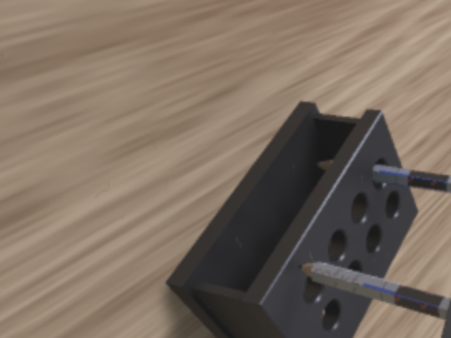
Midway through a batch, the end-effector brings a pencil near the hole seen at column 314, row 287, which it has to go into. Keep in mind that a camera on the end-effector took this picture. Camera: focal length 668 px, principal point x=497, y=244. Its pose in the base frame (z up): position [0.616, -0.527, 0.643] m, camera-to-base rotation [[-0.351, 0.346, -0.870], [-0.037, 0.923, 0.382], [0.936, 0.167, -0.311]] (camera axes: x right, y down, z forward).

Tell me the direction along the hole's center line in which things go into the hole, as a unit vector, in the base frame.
[0.00, 0.00, -1.00]

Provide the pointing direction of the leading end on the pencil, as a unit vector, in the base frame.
[-0.21, 0.06, -0.98]

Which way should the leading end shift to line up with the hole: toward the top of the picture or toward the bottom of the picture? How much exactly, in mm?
5.8 mm down

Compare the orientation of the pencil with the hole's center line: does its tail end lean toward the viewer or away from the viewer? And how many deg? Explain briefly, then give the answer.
If it were straight, the pencil would be seen about 56° from end-on
It's seen about 44° from end-on
Its tail end leans 56 - 44 = 12° toward the viewer, so its leading end points away from the viewer
So: 12° toward

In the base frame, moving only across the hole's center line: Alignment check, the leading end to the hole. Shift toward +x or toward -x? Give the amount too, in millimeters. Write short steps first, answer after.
Move toward the bottom of the picture ≈ 5.8 mm, along [0.50, 0.86, 0.00]
Move away from the viewer ≈ 12.0 mm, along [-0.86, 0.50, 0.00]
x: 5.8 × 0.5 + 12.0 × -0.86 = -7.4 mm
So: 7.4 mm -x

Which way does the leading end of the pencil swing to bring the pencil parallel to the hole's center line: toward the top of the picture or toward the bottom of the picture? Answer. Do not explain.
down

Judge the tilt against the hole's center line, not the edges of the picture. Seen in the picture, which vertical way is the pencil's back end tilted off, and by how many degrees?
Down, 3°

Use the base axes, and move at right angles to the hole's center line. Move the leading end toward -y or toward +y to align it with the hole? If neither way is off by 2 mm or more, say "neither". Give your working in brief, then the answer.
Move toward the bottom of the picture ≈ 5.8 mm, along [0.50, 0.86, 0.00]
Move away from the viewer ≈ 12.0 mm, along [-0.86, 0.50, 0.00]
y: 5.8 × 0.86 + 12.0 × 0.5 = 11.0 mm
So: +y

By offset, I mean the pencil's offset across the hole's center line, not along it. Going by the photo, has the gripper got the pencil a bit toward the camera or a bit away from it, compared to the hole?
A bit toward the camera, 12.0 mm.

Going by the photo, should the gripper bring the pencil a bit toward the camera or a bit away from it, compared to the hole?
A bit away from the camera, 12.0 mm.

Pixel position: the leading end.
x=299, y=266

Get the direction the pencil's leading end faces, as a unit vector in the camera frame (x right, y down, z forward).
[-0.84, -0.18, 0.50]

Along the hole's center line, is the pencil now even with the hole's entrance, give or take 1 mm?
yes

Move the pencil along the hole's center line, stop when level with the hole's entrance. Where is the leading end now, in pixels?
x=298, y=266
